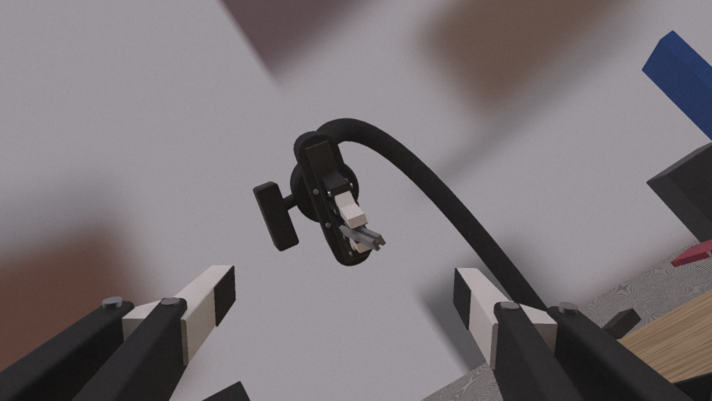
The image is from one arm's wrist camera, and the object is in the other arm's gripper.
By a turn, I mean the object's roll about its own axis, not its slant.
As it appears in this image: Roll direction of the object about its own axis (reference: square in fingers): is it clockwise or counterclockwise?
counterclockwise

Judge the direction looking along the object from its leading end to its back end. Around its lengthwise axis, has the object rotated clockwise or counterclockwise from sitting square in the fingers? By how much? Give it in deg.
16.3 degrees counterclockwise

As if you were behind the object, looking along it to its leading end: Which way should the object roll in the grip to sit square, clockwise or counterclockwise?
counterclockwise
